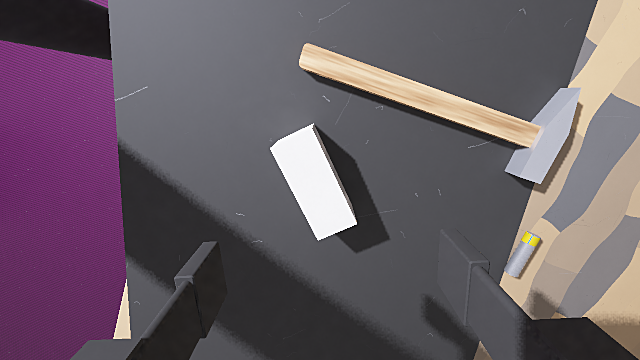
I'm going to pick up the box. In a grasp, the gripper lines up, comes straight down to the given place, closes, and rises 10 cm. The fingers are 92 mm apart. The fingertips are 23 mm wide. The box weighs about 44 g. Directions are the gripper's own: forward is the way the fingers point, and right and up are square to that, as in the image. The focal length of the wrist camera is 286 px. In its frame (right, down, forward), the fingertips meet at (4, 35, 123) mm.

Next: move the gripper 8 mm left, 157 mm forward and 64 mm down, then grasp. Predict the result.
A finger catches its edge, and pushes it aside.

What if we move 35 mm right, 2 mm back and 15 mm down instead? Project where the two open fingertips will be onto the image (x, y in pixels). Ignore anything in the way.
(305, 298) and (519, 287)

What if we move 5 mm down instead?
(225, 278) and (437, 267)

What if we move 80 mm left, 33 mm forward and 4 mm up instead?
(98, 235) and (265, 225)

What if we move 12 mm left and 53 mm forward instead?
(233, 219) and (384, 211)
